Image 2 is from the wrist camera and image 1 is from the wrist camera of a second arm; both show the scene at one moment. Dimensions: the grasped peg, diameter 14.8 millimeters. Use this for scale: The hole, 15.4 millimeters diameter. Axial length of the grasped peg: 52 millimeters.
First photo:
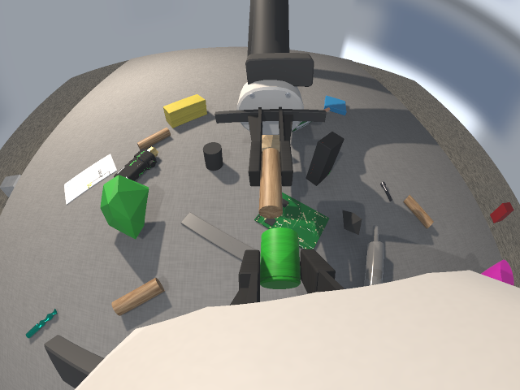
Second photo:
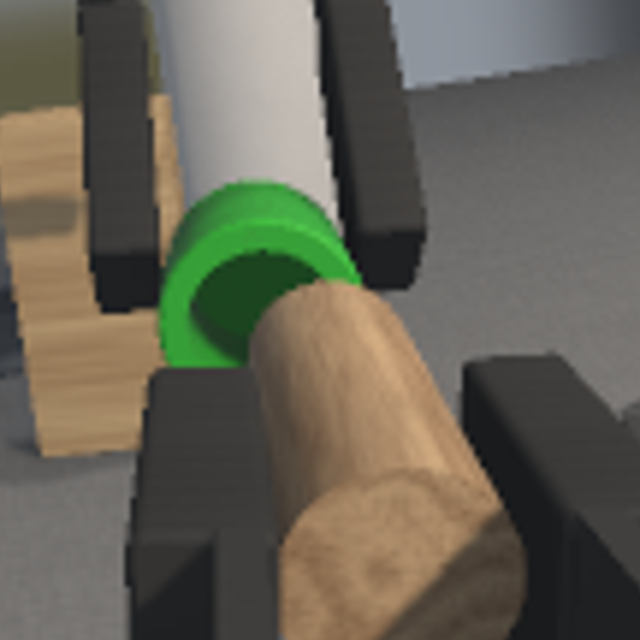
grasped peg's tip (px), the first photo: (270, 212)
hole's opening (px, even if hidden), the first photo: (279, 236)
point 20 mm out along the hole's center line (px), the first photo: (279, 207)
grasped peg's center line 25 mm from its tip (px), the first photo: (270, 181)
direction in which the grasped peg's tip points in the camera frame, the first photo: [-0.03, 0.80, -0.60]
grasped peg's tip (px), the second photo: (329, 360)
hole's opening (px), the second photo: (263, 324)
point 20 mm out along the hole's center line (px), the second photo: (271, 377)
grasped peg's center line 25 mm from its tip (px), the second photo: (355, 445)
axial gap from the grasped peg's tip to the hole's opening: 16 mm
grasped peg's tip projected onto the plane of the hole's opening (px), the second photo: (316, 319)
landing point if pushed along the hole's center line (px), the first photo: (270, 235)

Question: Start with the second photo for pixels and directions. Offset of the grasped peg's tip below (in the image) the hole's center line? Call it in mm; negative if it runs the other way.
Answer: 0

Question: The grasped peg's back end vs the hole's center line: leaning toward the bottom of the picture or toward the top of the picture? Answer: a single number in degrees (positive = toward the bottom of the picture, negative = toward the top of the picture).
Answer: 0

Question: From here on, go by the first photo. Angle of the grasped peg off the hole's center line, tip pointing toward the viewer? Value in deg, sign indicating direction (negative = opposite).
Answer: 0
